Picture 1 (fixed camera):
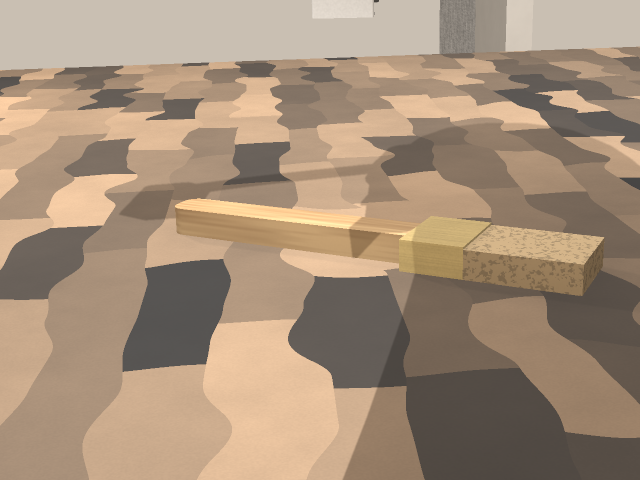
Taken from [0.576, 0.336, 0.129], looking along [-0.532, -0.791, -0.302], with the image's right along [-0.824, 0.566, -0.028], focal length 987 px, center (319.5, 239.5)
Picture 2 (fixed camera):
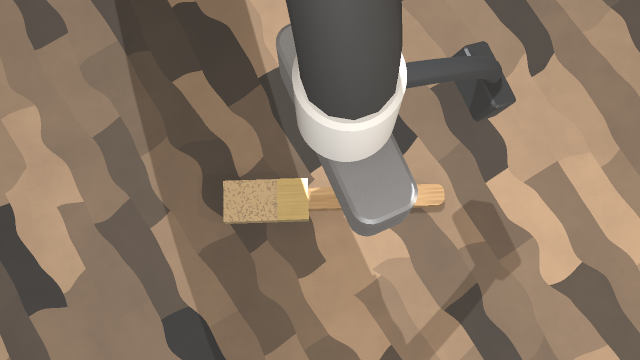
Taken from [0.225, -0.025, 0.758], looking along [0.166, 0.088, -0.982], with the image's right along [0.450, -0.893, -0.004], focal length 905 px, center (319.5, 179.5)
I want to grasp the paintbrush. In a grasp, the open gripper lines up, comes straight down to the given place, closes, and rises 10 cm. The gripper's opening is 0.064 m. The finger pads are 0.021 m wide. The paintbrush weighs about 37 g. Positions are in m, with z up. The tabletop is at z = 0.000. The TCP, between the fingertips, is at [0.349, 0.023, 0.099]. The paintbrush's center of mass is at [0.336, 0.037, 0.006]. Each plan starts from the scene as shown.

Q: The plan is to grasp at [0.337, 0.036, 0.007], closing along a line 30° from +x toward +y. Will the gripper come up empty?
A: No

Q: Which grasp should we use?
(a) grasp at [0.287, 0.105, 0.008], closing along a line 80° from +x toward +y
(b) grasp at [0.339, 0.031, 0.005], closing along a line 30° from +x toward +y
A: (b)

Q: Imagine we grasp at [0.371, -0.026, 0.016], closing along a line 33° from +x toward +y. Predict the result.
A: The fingers miss it, and close on air.

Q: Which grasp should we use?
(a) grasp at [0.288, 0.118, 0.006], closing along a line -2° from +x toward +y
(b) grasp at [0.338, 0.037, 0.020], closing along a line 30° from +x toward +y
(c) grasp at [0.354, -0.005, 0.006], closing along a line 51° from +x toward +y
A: (c)

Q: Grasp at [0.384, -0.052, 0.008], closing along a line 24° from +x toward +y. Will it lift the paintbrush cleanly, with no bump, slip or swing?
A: Yes.

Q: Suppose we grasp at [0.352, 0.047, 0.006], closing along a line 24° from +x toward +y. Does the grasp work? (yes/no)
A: no

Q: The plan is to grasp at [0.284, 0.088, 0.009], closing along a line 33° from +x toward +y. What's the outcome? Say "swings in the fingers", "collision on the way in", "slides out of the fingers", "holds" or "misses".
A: collision on the way in
